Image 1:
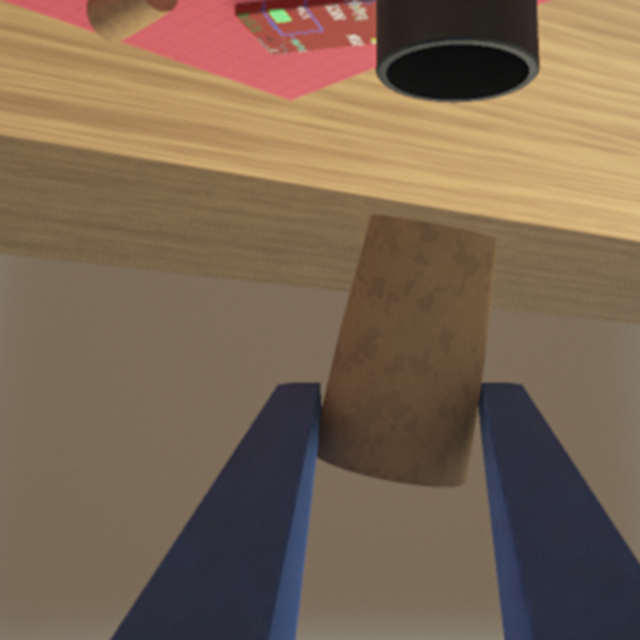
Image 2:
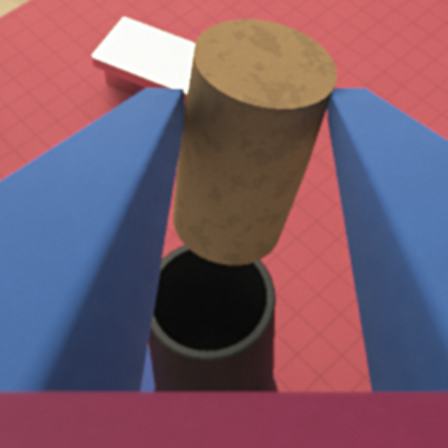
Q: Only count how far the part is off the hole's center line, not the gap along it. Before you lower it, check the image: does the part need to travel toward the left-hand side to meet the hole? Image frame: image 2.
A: Yes
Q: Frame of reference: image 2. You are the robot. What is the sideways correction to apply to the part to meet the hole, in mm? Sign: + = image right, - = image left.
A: -4.0 mm
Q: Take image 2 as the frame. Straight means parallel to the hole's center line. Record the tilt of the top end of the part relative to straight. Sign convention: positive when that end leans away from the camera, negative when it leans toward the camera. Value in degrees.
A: 11°
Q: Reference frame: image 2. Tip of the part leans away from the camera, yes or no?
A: No
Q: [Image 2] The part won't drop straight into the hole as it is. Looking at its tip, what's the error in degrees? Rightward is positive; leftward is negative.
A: -12°
